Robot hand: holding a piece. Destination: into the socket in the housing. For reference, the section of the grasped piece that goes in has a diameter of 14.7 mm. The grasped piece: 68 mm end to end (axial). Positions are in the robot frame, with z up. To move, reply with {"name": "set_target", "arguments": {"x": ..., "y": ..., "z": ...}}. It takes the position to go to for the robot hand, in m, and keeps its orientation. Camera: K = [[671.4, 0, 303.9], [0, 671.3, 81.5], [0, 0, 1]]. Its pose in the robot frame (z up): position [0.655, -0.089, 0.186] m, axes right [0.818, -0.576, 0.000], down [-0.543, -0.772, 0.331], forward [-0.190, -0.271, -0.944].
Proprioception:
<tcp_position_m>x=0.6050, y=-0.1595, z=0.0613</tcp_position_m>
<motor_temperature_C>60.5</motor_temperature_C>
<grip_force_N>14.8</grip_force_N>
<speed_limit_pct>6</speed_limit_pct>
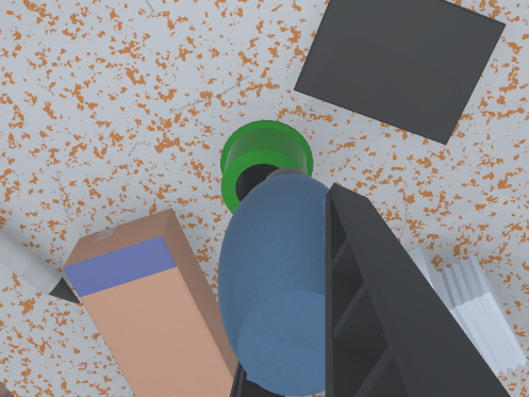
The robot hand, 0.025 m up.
{"name": "set_target", "arguments": {"x": 0.6050, "y": -0.1595, "z": 0.0863}}
